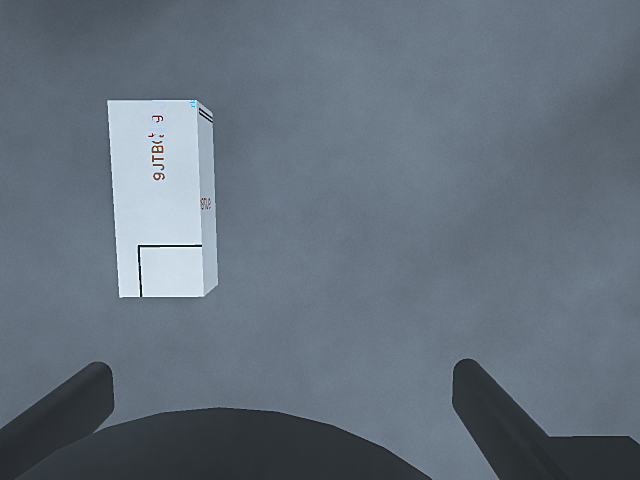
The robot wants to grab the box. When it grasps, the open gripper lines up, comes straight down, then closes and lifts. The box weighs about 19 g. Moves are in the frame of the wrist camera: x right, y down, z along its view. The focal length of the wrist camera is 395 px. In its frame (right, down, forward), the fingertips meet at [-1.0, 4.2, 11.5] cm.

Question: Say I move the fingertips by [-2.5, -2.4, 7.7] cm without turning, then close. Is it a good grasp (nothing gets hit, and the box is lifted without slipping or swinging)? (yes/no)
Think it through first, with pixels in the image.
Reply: Open fingertips: [145, 279] and [346, 277]
Their height above the table: 0.5 cm
Way in: a finger hits the box at [119, 297].
Answer: no

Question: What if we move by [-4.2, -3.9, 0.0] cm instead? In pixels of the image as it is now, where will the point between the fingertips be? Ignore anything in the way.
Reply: [140, 251]

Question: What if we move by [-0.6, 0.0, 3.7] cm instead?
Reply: [277, 350]
